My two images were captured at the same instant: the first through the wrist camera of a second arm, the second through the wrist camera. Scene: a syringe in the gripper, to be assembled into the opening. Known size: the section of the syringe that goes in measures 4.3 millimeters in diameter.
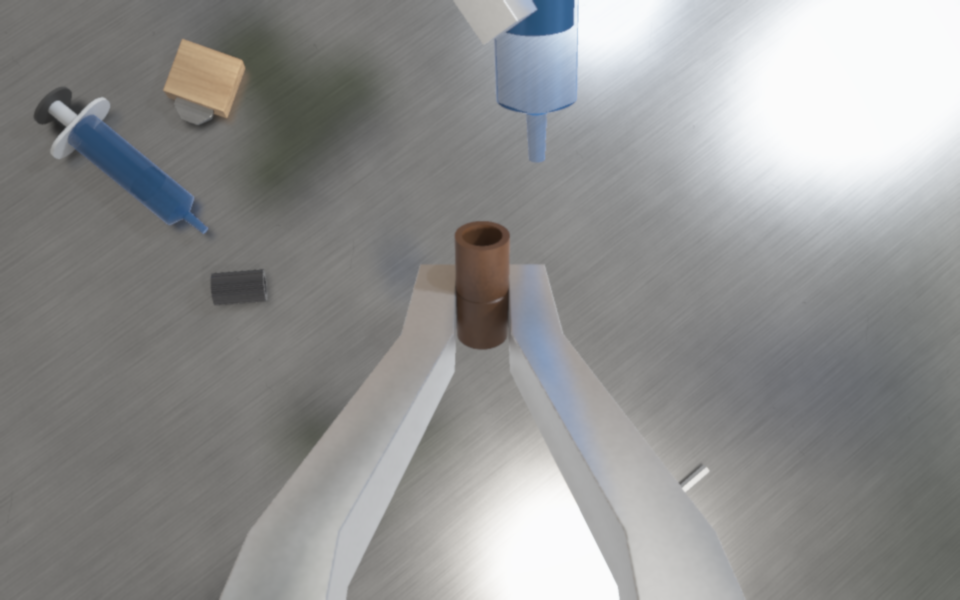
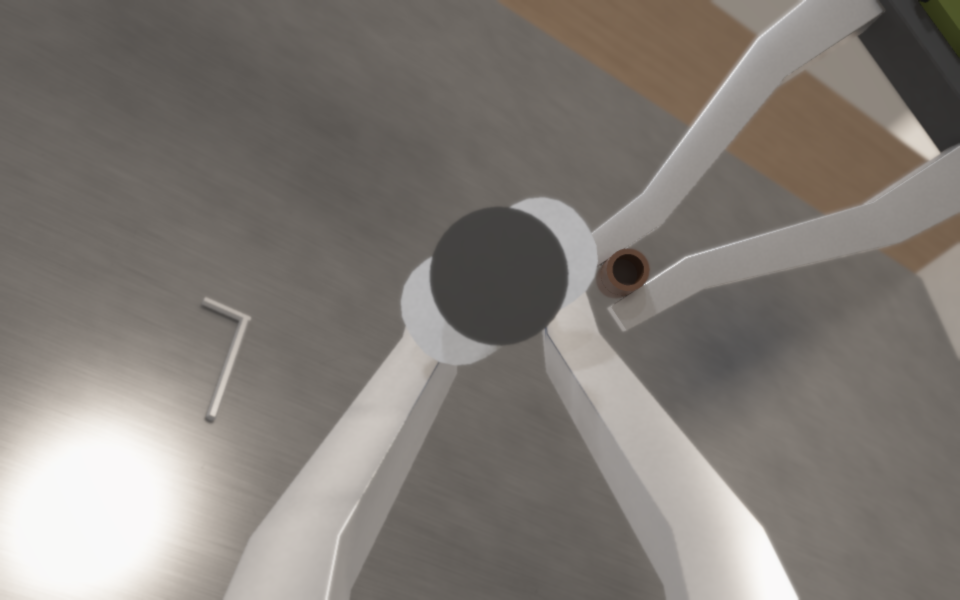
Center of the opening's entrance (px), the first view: (482, 235)
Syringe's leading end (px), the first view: (536, 159)
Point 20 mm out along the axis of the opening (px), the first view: (482, 137)
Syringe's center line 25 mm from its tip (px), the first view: (536, 43)
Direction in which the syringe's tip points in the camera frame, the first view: [0.04, 0.82, 0.58]
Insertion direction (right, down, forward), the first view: [0.00, 0.80, 0.60]
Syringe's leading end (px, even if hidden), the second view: (499, 295)
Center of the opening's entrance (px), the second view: (628, 269)
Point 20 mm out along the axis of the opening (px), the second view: (641, 259)
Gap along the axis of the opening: 0.7 mm
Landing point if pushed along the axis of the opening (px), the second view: (499, 295)
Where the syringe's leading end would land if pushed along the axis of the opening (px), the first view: (536, 162)
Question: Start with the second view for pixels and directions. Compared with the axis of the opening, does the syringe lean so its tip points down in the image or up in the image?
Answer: Up
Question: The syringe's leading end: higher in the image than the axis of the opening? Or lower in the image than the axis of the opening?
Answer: Lower
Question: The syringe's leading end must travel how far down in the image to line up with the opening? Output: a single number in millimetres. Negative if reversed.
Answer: -6.3
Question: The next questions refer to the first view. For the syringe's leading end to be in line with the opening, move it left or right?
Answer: Left
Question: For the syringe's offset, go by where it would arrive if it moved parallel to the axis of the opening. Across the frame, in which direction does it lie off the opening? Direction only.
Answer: right
